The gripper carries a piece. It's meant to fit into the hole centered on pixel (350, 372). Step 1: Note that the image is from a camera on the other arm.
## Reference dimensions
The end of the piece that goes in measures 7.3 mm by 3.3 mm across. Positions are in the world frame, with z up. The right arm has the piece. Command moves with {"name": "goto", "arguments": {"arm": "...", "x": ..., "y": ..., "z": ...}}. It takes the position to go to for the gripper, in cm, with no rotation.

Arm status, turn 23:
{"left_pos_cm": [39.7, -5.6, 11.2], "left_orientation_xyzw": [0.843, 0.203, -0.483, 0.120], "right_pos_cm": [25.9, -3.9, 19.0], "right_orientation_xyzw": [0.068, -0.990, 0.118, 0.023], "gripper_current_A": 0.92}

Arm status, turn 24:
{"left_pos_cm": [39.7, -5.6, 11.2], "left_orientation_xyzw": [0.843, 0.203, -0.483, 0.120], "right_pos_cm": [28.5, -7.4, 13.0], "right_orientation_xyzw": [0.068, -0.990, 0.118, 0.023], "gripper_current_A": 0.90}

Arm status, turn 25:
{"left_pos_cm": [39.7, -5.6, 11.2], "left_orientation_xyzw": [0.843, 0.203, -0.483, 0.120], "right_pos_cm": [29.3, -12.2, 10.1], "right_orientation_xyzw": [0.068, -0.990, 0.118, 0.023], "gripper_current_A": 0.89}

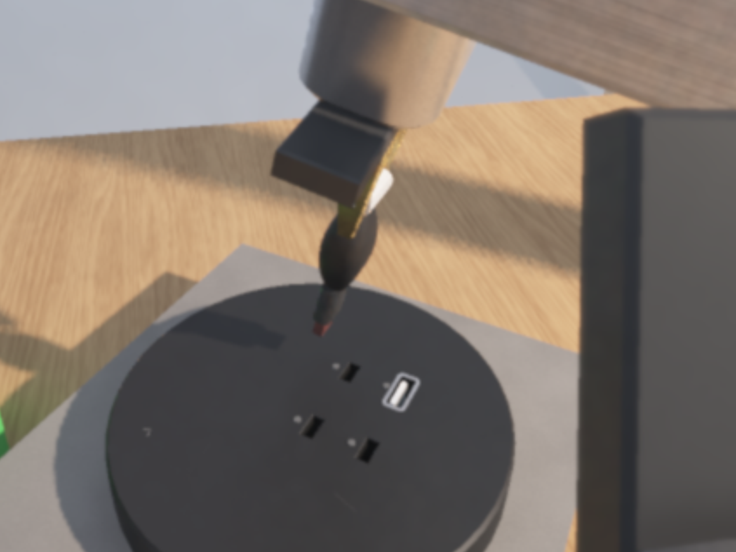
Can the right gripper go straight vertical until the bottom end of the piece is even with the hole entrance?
{"name": "goto", "arguments": {"arm": "right", "x": 29.3, "y": -12.2, "z": 9.0}}

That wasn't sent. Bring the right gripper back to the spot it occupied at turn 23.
{"name": "goto", "arguments": {"arm": "right", "x": 25.9, "y": -3.9, "z": 19.0}}

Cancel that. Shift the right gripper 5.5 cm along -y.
{"name": "goto", "arguments": {"arm": "right", "x": 29.3, "y": -17.7, "z": 10.1}}

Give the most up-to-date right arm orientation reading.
[0.068, -0.990, 0.118, 0.023]
